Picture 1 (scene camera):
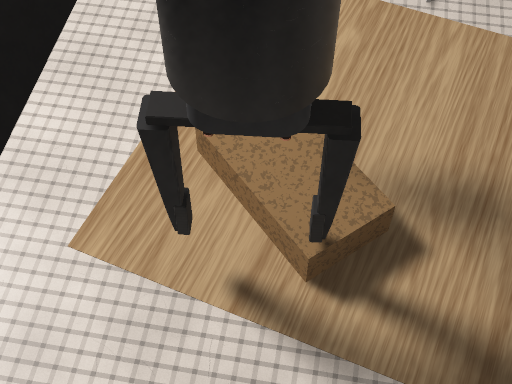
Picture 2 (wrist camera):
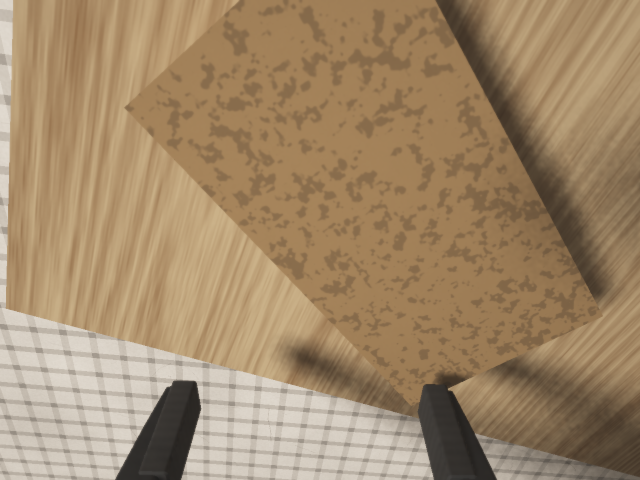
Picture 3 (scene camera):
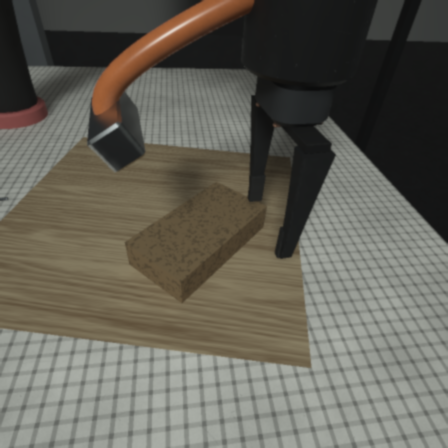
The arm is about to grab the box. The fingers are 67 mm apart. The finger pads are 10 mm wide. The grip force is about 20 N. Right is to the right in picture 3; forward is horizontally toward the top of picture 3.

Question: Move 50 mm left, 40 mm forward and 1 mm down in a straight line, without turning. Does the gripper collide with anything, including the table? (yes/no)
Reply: no
